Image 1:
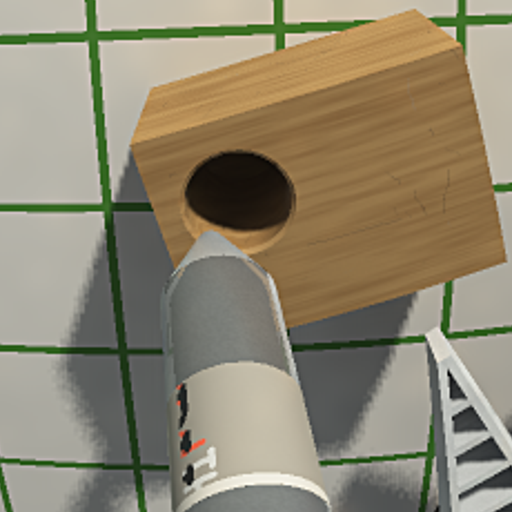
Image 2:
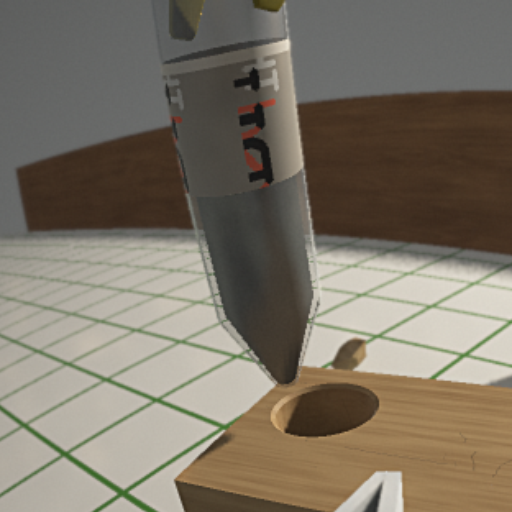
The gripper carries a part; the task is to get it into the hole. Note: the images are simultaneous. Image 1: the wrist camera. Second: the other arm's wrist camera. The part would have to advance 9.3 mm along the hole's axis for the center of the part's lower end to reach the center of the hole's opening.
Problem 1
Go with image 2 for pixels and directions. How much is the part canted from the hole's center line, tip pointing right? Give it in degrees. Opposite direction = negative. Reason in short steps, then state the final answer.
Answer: Tip at (286, 380)
50 mm back along its center line: (248, 201)
If it were straight, that would be at (259, 190)
The difference has a component of 10.7 px left
At about 4.4 px/mm, that's 10.7 / 4.4 = 2.4 mm
Its rear end leans asin(2.4 / 50) = 3° that way, so its tip points right
So: 3
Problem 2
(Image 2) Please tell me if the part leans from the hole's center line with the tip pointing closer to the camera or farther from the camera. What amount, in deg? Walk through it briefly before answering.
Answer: If it were straight, the part would be seen about 65° from end-on
It's seen about 55° from end-on
Its rear end leans 65 - 55 = 10° closer to the camera, so its tip points farther from the camera
So: 10 deg farther
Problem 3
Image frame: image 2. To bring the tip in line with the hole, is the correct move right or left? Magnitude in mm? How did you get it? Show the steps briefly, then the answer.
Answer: Tip at (286, 380), hole at (324, 407)
Gap along the axis ≈ 9.3 mm
Pushed straight in, it lands at (291, 411)
Its miss has a component of 33.2 px left
Scale that way ≈ 3.68 px/mm
Offset = 33.2 / 3.68 = 9.0 mm
So: 9.0 mm right
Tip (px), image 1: (210, 241)
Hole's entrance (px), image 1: (238, 204)
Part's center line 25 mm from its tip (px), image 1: (219, 306)
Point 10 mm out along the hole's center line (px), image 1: (238, 220)
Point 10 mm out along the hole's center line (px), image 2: (320, 374)
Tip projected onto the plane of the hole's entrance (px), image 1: (211, 225)
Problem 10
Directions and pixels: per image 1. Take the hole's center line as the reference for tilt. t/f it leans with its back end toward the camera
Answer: false
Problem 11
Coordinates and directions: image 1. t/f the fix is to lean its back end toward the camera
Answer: true
